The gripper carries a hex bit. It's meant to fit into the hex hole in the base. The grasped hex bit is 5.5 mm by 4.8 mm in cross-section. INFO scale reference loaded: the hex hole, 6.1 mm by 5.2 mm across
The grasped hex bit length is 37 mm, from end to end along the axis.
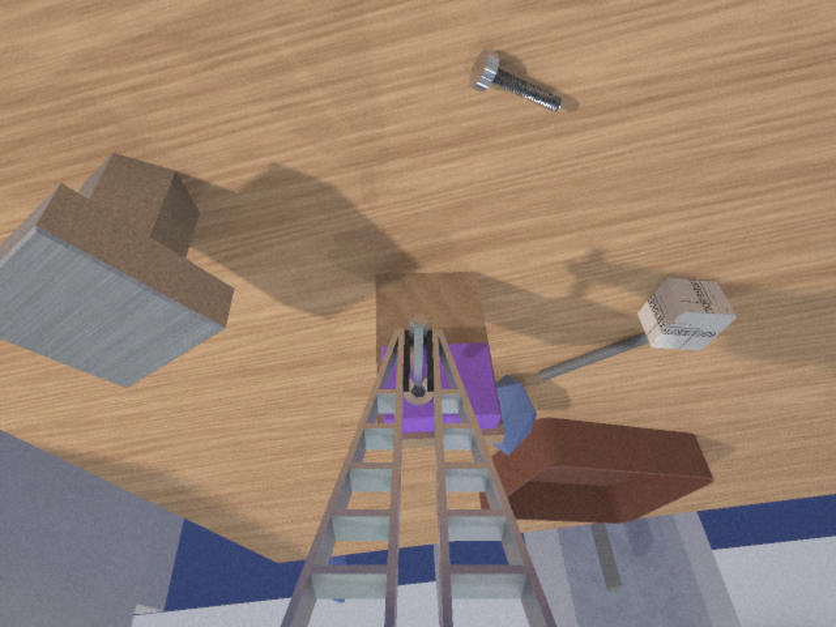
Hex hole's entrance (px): (418, 390)
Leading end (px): (417, 378)
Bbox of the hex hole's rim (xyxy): [411, 383, 426, 396]
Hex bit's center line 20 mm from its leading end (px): (418, 348)
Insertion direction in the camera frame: [-0.02, 0.62, 0.78]
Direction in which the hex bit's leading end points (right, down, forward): [-0.01, 0.58, 0.82]
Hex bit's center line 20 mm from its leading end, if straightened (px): (419, 346)
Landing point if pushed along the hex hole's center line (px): (417, 392)

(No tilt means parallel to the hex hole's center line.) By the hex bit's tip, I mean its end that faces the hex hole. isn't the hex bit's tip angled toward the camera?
no

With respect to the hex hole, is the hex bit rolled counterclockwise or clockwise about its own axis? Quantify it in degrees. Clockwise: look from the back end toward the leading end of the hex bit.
3.4° clockwise

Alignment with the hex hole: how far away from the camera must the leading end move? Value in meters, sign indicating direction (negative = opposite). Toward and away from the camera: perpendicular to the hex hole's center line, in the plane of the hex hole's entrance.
+0.0009

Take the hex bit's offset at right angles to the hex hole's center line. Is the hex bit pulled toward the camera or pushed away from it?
pulled
